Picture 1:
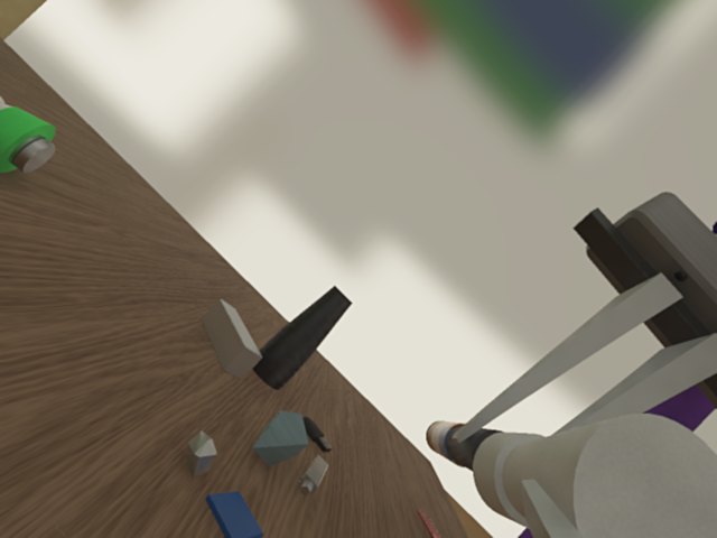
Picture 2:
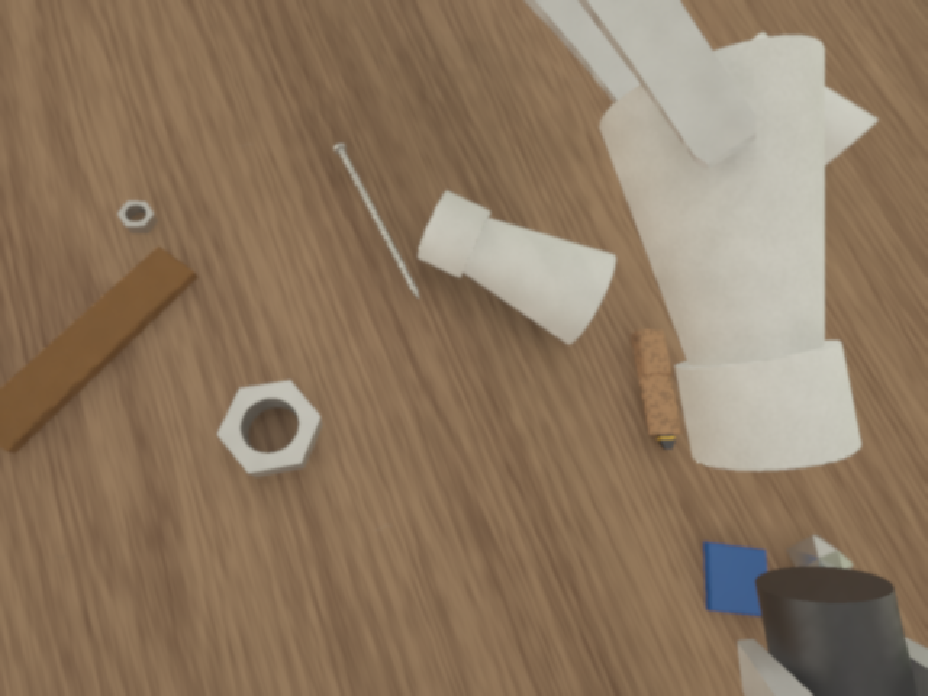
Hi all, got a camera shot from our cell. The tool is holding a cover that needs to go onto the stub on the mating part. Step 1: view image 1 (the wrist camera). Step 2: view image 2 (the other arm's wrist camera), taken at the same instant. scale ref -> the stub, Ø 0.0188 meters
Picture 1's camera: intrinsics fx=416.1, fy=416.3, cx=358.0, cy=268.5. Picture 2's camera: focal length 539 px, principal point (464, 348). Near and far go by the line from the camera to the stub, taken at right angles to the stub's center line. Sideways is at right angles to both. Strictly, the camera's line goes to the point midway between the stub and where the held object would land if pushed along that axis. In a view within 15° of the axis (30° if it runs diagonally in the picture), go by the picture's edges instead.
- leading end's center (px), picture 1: (509, 473)
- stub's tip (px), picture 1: (497, 456)
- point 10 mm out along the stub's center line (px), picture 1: (504, 458)
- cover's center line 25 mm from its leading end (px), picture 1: (552, 484)
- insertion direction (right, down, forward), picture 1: [0.04, 0.33, 0.94]
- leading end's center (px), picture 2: (771, 449)
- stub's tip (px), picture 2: (820, 582)
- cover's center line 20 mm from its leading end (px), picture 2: (748, 335)
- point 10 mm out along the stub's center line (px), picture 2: (807, 518)
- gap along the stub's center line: 21.2 mm
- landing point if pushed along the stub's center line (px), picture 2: (796, 578)
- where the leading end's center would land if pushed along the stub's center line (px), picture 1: (492, 466)
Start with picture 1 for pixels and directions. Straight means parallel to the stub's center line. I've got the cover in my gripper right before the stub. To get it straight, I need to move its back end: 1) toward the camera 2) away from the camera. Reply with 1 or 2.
1
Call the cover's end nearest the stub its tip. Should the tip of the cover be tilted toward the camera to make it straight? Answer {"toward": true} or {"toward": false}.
{"toward": false}
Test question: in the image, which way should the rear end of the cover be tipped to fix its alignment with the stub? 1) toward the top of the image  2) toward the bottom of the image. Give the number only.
2
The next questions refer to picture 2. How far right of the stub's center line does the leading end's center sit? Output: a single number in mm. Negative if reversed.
-3.3
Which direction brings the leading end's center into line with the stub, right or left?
right
